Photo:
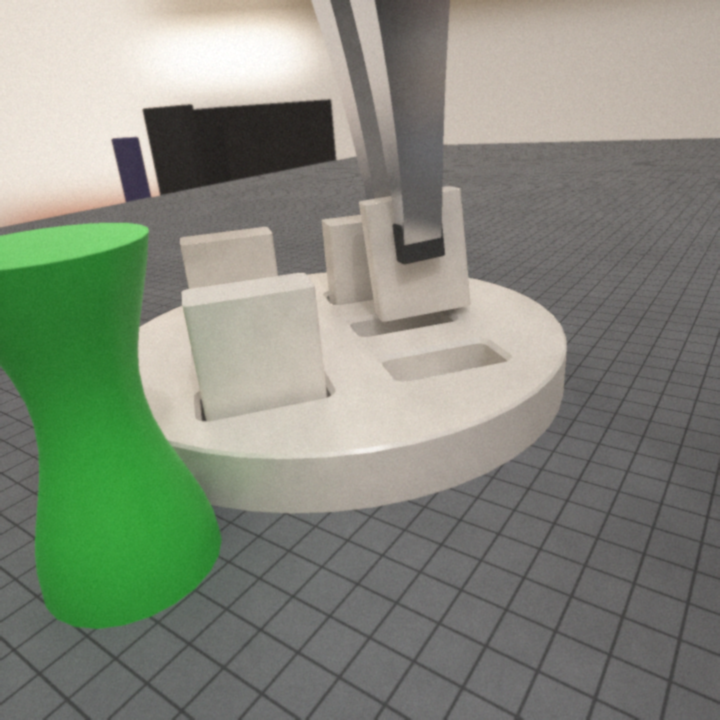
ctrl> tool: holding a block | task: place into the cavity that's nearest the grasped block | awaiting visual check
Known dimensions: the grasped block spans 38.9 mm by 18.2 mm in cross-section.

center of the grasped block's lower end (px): (422, 308)
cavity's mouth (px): (401, 319)
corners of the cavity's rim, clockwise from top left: (347, 320), (437, 304), (457, 319), (361, 336)
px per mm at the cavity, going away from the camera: 0.8
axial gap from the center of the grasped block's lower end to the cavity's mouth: 2.0 mm
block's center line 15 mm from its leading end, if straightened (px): (421, 274)
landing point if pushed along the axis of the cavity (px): (422, 312)
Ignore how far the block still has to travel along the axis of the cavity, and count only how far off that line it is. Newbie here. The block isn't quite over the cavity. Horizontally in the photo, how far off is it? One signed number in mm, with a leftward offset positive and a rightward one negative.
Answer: -8.9 mm
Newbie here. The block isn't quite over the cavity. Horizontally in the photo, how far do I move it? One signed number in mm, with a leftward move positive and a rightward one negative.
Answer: +8.9 mm
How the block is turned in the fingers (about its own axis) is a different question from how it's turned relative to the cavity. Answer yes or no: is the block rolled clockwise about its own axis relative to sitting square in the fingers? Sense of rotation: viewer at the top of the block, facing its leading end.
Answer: yes
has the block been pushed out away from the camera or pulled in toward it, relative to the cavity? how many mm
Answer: pushed out away from the camera, 7.9 mm
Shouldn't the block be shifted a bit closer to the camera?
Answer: Yes
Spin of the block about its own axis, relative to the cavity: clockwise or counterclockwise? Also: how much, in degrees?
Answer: clockwise, 8.2 degrees
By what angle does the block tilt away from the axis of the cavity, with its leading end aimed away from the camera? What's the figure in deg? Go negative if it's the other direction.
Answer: -2.5
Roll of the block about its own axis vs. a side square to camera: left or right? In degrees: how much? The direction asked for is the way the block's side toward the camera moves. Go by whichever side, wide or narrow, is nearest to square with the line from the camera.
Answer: right, 11.7 degrees
